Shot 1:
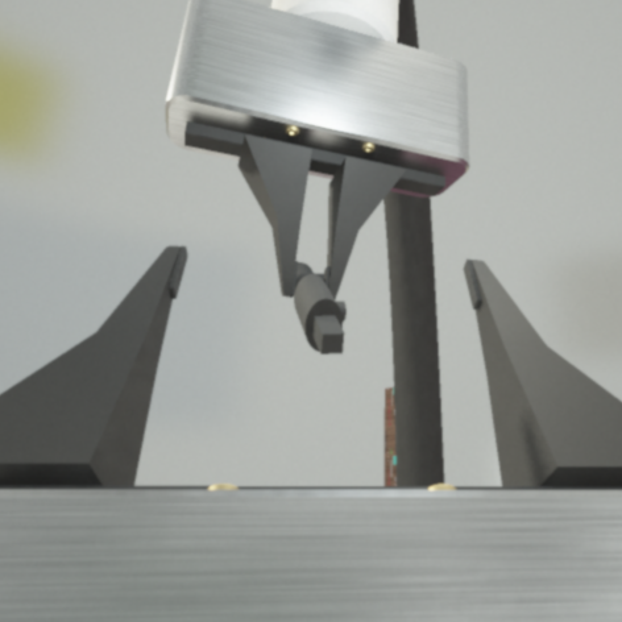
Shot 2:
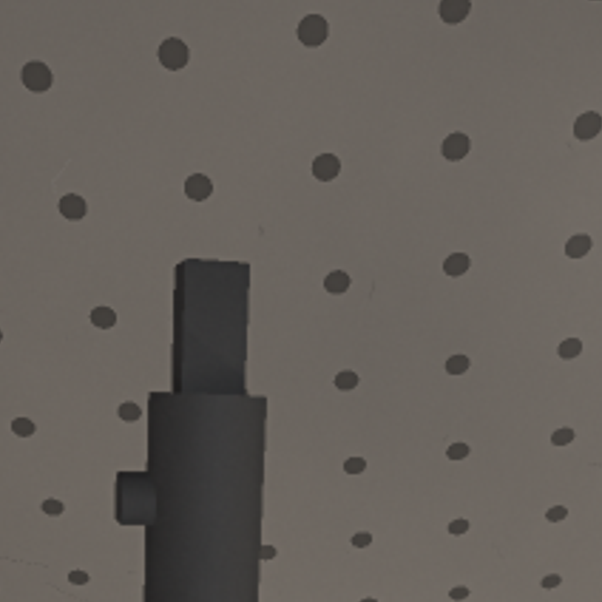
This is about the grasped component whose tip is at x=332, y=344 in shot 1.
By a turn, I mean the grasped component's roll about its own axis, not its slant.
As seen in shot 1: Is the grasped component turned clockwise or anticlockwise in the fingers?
anticlockwise
